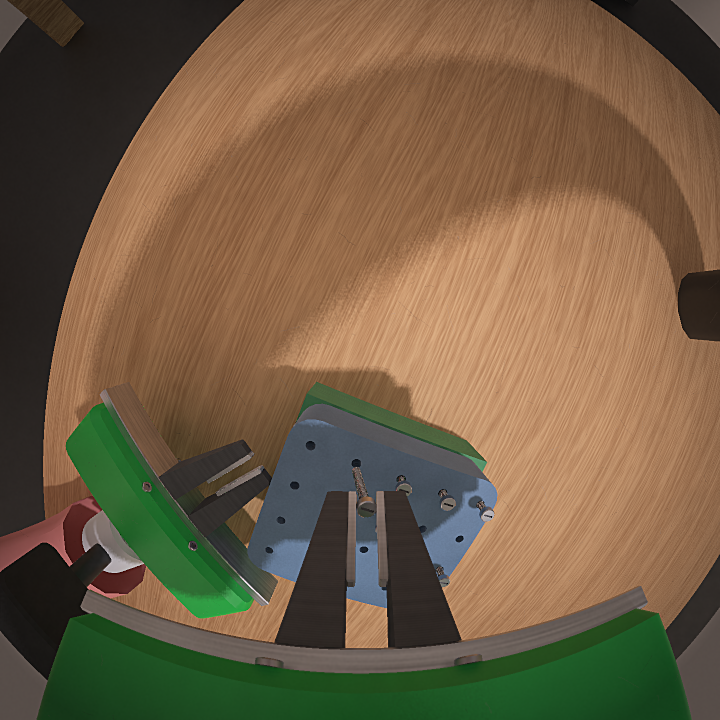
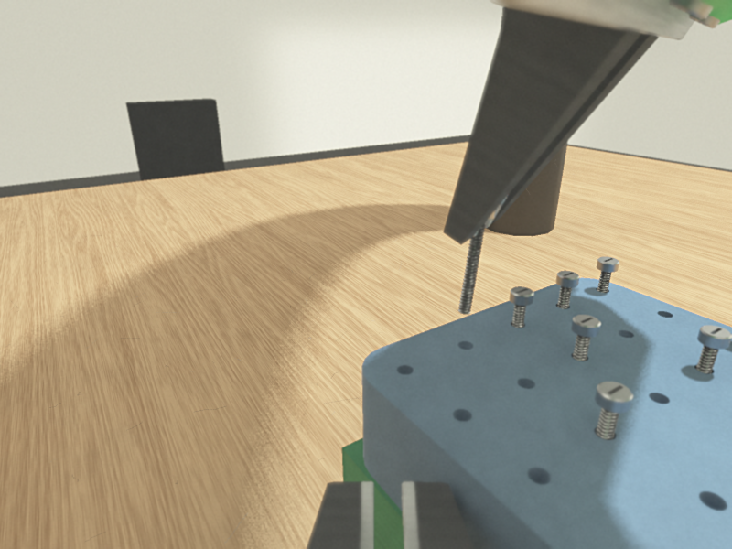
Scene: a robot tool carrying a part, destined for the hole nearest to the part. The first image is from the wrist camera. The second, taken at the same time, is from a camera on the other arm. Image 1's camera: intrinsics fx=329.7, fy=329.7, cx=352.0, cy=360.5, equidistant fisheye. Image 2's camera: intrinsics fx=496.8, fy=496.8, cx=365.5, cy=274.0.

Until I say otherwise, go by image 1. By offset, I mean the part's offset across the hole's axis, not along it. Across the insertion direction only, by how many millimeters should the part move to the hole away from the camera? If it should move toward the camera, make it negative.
+1.0 mm
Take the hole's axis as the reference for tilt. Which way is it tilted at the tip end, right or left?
left
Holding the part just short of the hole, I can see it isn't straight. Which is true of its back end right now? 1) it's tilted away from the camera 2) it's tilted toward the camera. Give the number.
1
